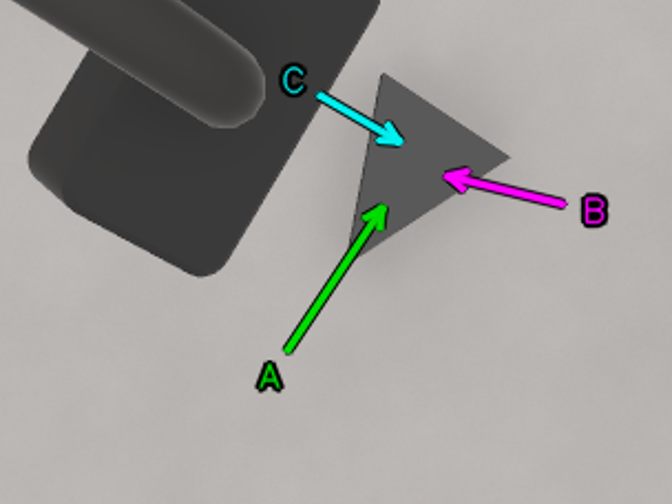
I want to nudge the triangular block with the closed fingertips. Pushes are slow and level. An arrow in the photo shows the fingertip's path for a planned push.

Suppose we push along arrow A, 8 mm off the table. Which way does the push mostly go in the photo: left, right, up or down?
up

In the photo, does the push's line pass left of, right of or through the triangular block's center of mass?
Through it

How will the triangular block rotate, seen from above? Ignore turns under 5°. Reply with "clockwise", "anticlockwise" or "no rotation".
no rotation
